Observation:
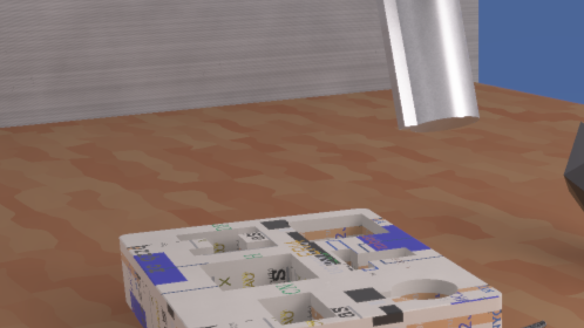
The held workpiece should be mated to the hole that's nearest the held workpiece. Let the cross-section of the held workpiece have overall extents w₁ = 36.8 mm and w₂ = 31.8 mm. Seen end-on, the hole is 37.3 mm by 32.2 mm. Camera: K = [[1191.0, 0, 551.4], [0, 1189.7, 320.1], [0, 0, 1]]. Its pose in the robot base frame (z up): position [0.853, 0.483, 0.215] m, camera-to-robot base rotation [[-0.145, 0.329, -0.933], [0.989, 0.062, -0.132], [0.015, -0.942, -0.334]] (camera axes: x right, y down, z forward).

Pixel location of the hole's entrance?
(424, 289)
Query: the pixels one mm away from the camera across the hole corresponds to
0.6
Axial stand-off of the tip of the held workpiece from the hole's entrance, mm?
81 mm
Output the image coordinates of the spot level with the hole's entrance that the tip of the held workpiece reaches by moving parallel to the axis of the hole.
(447, 294)
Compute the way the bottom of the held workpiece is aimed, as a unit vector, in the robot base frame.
[0.29, 0.23, -0.93]
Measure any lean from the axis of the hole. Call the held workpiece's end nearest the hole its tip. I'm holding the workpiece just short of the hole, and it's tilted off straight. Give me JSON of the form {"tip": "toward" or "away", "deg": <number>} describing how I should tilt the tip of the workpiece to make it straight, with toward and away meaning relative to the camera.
{"tip": "away", "deg": 20}
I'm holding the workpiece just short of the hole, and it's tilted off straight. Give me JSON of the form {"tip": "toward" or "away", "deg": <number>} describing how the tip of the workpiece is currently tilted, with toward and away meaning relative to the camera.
{"tip": "toward", "deg": 20}
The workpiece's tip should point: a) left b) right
a
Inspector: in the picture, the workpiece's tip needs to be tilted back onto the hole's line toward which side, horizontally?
Left
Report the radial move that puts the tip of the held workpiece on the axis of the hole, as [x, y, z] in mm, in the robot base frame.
[-6.3, -12.8, 0.0]
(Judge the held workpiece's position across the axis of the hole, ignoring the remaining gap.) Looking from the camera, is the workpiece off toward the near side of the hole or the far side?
Near side
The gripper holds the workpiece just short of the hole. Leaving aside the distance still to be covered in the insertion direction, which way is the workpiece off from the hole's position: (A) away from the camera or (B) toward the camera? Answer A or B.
B
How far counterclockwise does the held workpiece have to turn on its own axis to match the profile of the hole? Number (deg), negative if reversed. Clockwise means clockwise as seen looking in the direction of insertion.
-1
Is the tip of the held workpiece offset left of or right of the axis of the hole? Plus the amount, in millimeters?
Right, 11 mm
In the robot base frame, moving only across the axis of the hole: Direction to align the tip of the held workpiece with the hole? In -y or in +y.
-y
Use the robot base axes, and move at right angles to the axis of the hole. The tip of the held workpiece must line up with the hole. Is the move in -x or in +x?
-x
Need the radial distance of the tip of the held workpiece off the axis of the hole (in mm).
14 mm
